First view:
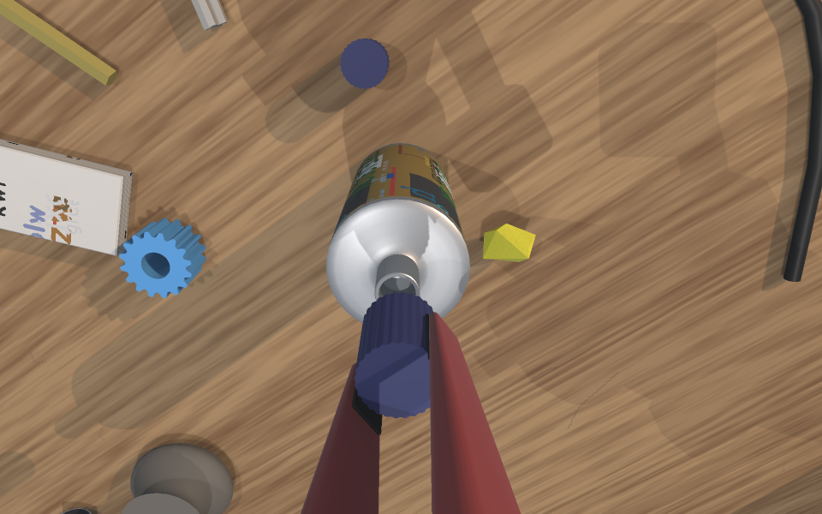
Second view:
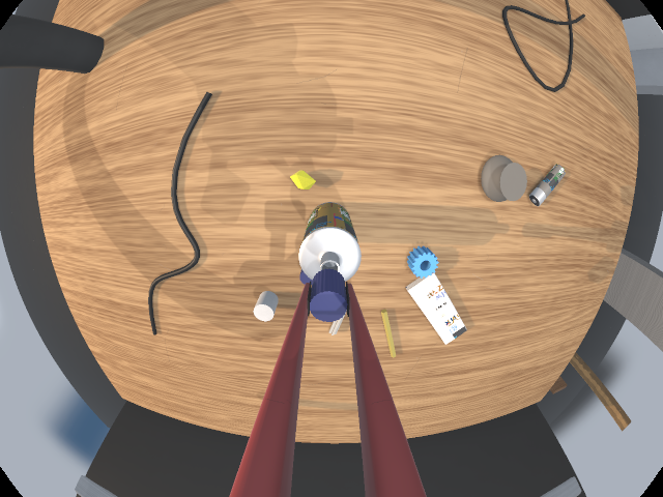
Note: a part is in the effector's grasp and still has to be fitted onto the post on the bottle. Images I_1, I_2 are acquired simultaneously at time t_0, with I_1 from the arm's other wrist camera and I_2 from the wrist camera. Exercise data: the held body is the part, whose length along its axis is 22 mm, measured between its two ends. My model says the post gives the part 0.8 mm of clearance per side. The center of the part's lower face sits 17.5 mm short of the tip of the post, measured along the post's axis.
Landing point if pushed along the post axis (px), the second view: (328, 268)
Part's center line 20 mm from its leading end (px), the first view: (399, 375)
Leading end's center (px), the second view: (328, 283)
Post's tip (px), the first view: (397, 293)
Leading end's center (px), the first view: (400, 326)
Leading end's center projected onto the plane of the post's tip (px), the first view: (401, 293)
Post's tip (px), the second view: (330, 269)
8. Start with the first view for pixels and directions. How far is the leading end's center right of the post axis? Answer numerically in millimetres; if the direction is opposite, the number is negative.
+1
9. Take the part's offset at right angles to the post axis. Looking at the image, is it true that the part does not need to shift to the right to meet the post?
Yes
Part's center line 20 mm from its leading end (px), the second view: (328, 304)
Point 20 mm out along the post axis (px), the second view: (330, 286)
